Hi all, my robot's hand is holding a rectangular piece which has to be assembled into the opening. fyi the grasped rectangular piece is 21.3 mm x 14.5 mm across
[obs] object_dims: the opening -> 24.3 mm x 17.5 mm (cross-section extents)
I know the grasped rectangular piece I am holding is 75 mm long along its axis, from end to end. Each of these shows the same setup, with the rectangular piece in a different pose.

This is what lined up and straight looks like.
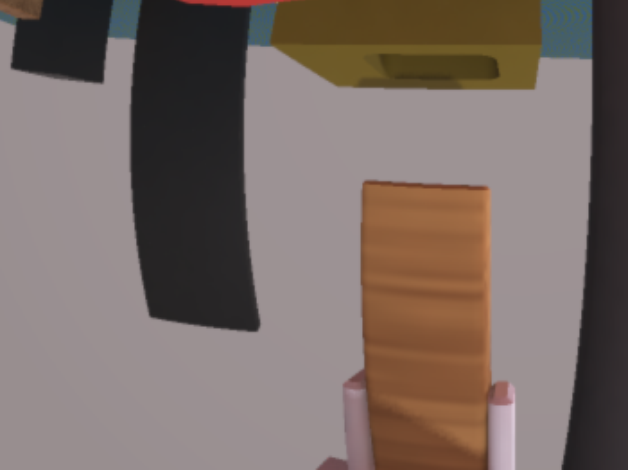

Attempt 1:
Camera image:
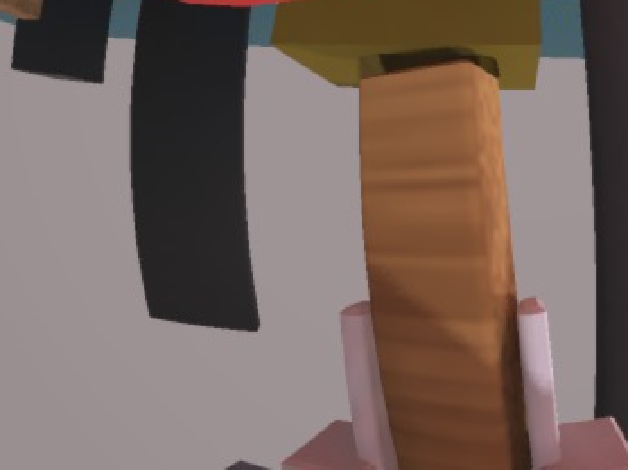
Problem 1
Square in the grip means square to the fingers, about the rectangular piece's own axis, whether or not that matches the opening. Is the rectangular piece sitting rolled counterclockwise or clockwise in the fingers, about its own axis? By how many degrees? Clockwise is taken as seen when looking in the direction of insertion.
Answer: 15.9° counterclockwise
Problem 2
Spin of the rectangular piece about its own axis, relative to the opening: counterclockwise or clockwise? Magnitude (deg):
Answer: 15.9° counterclockwise
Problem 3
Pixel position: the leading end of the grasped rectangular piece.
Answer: (428,77)
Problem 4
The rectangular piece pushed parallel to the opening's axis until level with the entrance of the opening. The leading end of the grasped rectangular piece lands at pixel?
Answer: (429,58)
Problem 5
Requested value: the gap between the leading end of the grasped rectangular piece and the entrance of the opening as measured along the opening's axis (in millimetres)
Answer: 3.4

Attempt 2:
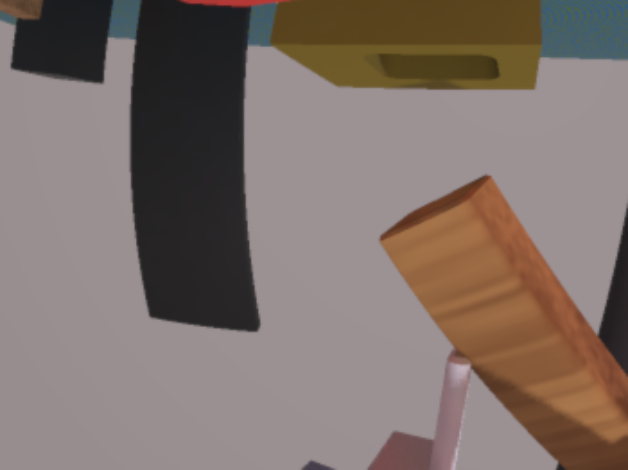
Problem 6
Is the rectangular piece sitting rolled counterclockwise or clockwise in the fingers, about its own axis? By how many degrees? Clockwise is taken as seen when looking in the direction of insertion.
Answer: 13.5° counterclockwise
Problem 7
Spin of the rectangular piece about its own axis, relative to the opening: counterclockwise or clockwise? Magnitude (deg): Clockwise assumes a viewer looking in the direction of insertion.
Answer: 19.0° counterclockwise
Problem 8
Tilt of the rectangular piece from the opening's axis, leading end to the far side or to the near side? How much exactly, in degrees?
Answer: 4.5° to the near side
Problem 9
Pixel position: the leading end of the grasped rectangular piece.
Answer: (433,206)
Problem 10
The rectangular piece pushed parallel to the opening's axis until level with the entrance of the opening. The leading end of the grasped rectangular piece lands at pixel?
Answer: (438,71)
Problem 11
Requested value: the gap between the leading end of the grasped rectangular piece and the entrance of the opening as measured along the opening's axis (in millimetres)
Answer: 25.5

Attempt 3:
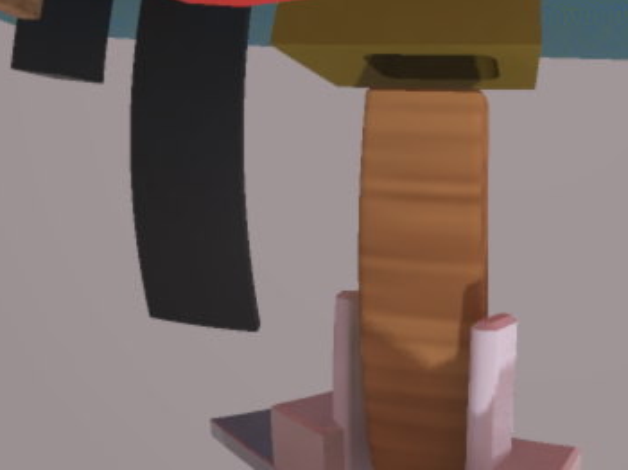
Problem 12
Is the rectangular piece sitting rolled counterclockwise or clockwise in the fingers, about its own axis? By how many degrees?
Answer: 20.2° clockwise
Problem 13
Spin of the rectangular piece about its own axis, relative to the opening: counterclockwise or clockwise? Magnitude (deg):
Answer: 0.0°
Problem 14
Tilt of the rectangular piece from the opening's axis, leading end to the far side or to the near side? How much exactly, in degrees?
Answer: 0.0°
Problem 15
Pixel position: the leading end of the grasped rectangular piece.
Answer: (430,96)
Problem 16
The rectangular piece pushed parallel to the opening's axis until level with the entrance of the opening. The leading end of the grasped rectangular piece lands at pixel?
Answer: (431,68)
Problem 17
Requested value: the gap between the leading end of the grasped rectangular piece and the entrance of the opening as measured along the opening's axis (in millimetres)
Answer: 5.3

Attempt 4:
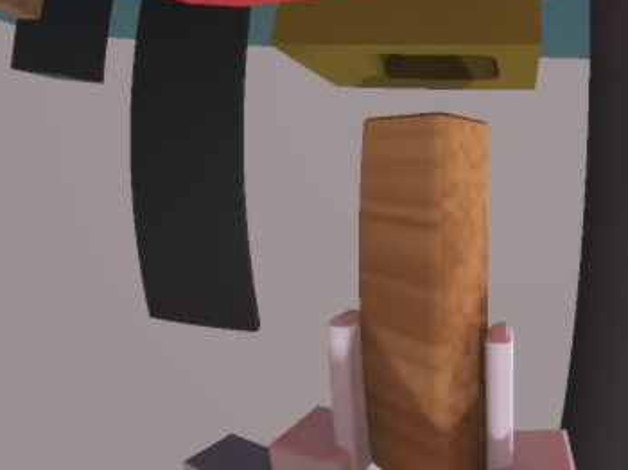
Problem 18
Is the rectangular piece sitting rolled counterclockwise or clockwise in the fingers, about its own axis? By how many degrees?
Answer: 31.5° counterclockwise
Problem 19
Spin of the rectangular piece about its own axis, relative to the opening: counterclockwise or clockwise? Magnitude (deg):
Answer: 31.5° counterclockwise
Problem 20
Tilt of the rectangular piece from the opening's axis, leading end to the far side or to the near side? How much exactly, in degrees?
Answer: 0.0°
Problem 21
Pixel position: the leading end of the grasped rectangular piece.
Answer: (424,120)
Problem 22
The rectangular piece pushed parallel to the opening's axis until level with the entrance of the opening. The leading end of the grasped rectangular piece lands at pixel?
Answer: (427,71)
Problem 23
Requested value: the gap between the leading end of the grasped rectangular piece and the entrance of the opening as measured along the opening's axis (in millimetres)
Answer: 9.6

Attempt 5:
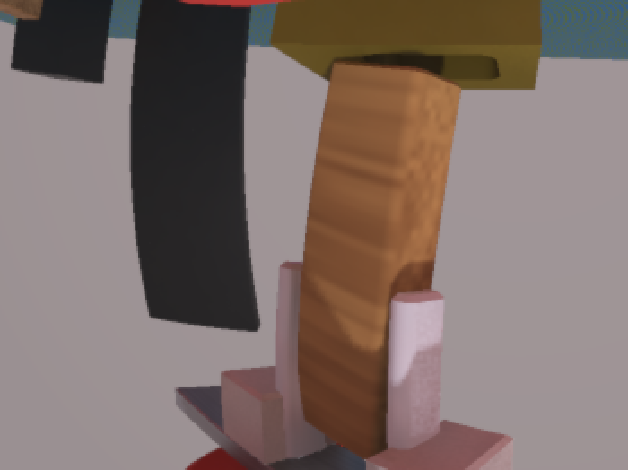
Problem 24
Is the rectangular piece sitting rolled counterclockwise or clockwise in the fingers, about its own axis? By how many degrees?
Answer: 0.1° counterclockwise
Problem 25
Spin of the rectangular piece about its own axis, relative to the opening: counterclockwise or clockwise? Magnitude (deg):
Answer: 21.7° counterclockwise
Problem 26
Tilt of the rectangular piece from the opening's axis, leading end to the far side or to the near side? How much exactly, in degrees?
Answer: 6.4° to the near side
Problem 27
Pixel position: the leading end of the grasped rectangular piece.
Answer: (396,72)
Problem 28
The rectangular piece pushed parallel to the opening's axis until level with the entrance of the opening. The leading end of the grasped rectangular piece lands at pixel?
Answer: (397,62)
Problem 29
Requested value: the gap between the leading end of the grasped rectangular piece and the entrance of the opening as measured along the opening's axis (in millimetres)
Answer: 1.9

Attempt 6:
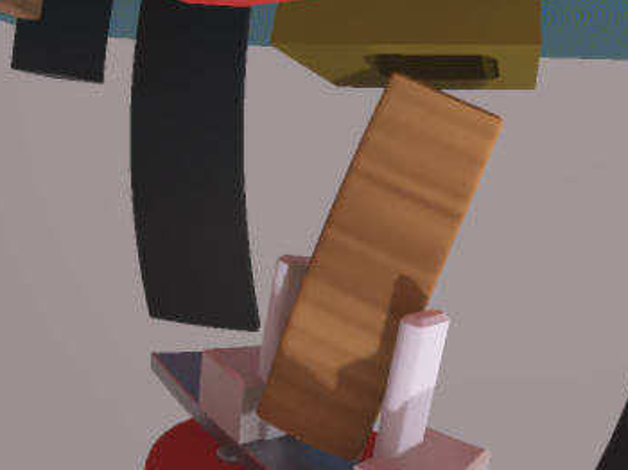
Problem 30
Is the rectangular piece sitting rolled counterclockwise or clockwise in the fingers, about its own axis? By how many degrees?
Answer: 27.8° clockwise
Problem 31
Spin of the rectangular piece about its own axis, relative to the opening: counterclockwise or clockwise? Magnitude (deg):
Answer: 9.1° clockwise
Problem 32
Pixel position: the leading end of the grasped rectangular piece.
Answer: (448,99)
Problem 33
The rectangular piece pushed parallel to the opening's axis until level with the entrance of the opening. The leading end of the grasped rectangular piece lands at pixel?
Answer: (450,69)
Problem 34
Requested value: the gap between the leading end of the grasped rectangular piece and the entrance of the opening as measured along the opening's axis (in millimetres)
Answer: 5.9

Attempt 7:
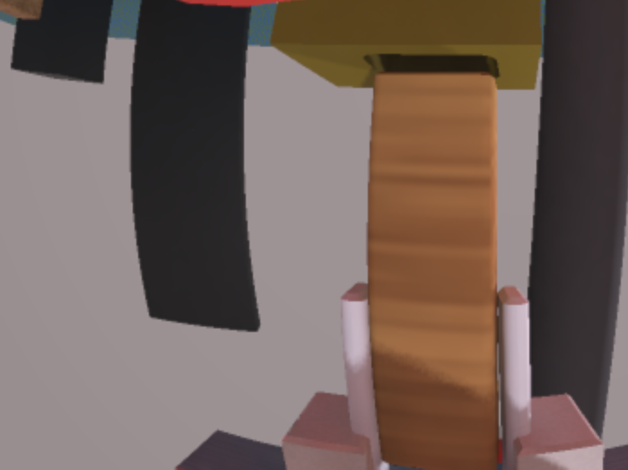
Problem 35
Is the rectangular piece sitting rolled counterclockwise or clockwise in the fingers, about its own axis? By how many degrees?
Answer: 9.0° counterclockwise
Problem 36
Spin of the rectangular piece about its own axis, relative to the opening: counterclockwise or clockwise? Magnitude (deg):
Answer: 0.0°
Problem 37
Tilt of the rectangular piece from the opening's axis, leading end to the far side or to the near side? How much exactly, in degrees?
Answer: 0.1° to the near side
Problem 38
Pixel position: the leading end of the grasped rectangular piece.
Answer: (438,80)
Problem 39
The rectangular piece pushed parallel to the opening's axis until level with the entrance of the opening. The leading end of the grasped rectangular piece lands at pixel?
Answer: (439,68)
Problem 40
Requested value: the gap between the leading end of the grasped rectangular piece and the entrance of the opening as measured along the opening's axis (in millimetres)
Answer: 2.5
